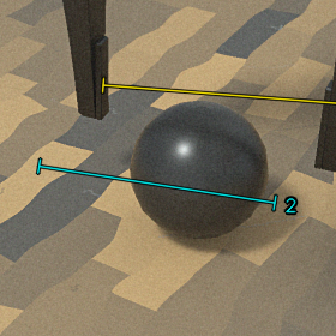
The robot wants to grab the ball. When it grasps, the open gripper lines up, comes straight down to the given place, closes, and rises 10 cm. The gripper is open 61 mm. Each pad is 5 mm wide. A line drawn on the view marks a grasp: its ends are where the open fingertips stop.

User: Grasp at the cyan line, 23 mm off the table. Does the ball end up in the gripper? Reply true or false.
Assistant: false
